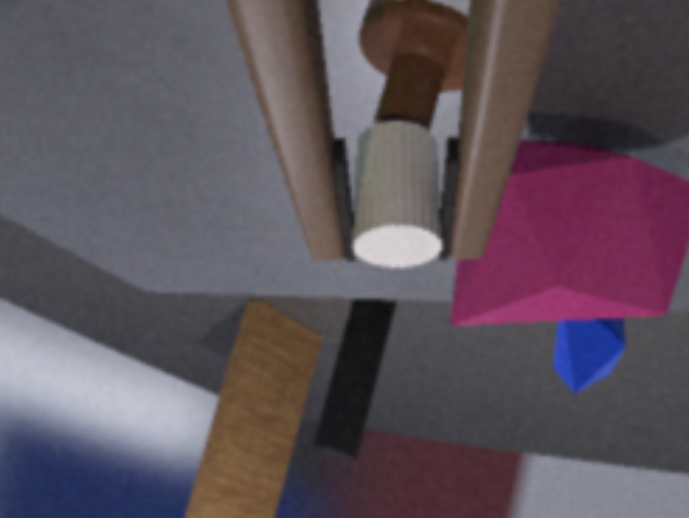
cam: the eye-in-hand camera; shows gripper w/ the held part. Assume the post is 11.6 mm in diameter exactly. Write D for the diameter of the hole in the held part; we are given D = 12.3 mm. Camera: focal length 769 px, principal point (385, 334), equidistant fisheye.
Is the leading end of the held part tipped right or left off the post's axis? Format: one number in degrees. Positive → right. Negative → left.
-13
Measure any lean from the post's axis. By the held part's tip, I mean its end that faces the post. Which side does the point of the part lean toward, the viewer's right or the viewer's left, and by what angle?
The viewer's left, 13°
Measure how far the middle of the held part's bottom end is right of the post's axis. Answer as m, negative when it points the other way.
0.000
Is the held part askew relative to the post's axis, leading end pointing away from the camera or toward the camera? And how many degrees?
away, 8°
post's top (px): (400, 129)
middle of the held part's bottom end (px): (396, 145)
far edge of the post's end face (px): (397, 142)
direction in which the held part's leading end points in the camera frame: [0.00, -0.93, 0.37]
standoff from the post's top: 0.004 m
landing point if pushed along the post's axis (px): (400, 129)
